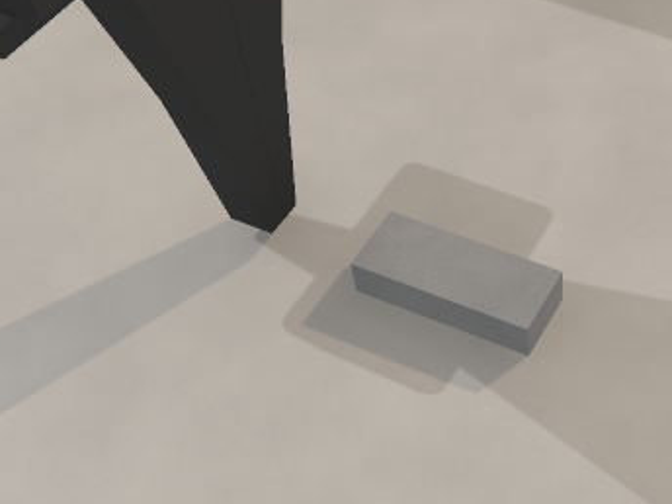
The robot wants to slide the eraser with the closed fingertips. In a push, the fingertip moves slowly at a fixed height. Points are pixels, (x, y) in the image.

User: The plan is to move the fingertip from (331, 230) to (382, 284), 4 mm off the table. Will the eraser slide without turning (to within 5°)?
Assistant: No
